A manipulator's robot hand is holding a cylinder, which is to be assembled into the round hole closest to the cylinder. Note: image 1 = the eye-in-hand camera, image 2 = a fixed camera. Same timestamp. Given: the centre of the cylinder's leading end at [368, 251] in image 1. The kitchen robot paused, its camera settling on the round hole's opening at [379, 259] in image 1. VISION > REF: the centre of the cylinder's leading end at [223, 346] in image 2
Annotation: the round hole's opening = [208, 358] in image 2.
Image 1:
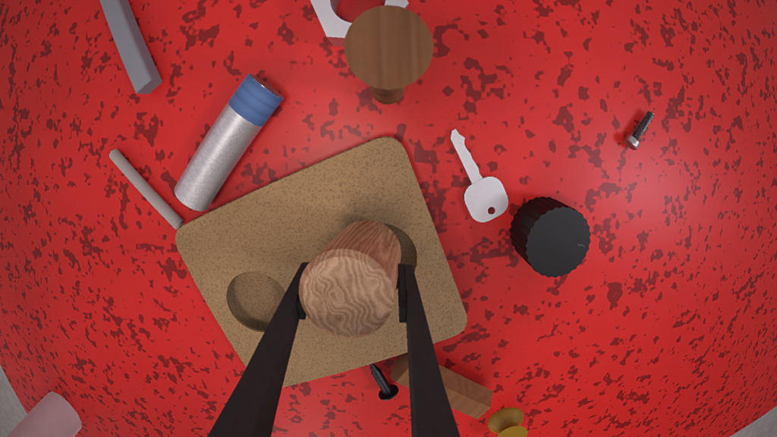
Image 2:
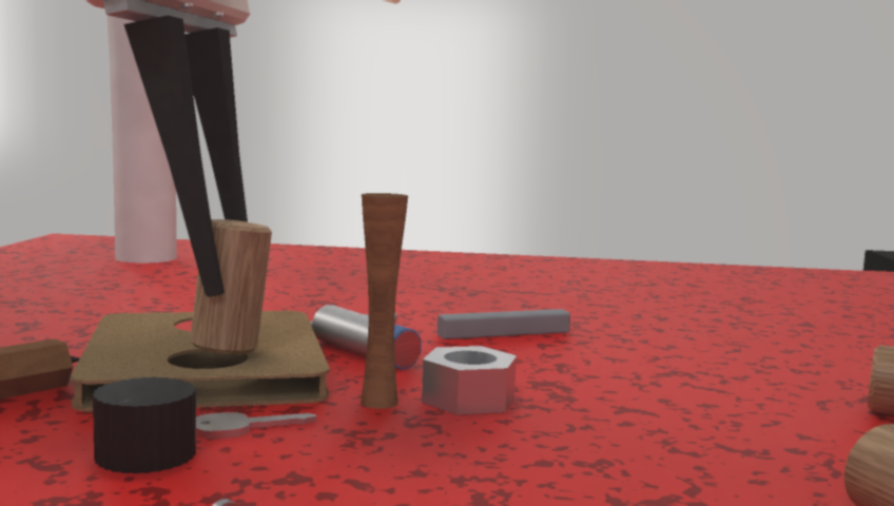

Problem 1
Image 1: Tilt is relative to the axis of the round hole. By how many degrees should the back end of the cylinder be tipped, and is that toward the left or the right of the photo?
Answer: 5°, toward the right.

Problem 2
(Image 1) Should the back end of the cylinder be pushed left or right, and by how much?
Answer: Right, 5°

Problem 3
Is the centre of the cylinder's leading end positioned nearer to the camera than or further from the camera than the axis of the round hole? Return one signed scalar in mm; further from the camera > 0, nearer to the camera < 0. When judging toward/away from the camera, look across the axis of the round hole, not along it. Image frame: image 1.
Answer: -5

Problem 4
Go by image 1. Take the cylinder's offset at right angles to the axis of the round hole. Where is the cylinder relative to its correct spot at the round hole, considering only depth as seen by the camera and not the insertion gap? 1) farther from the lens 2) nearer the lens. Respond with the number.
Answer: 2

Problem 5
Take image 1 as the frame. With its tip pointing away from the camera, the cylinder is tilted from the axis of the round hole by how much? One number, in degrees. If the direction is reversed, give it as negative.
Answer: +5

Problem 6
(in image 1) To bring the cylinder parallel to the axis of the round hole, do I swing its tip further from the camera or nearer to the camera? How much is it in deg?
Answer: 5 degrees nearer
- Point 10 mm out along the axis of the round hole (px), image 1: [379, 267]
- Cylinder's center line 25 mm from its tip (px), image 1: [359, 267]
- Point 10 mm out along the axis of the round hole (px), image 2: [207, 337]
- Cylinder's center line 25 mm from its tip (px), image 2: [230, 294]
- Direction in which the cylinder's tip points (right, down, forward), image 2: [-0.14, 0.99, 0.08]
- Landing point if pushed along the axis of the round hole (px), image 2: [223, 356]
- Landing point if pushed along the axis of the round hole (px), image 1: [368, 248]
